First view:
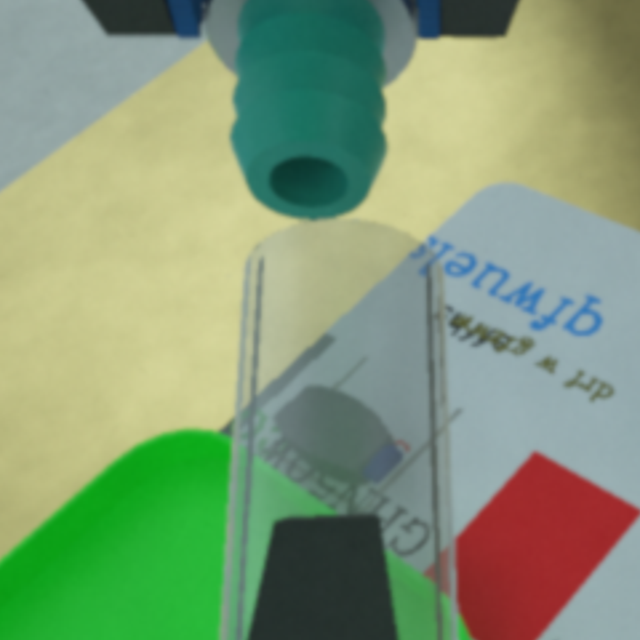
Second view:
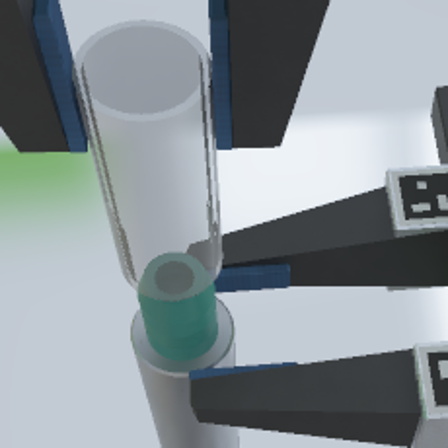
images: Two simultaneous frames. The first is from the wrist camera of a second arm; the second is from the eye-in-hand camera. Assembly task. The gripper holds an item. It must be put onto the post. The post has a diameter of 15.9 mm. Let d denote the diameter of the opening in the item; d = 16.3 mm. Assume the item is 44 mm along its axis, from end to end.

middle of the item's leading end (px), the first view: (345, 277)
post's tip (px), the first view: (308, 182)
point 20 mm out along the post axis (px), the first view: (304, 353)
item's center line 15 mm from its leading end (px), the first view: (343, 416)
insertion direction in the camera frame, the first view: [-0.08, -0.88, 0.47]
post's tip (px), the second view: (174, 277)
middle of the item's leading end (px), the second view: (171, 258)
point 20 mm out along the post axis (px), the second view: (164, 214)
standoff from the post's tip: 12 mm
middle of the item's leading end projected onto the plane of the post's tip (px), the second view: (177, 293)
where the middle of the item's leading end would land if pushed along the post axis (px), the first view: (345, 179)
